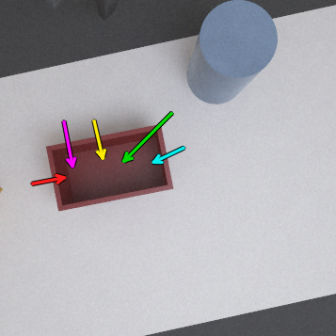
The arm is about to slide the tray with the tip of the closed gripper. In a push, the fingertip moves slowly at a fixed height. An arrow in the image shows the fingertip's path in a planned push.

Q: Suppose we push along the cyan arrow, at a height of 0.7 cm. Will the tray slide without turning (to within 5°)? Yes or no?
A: Yes
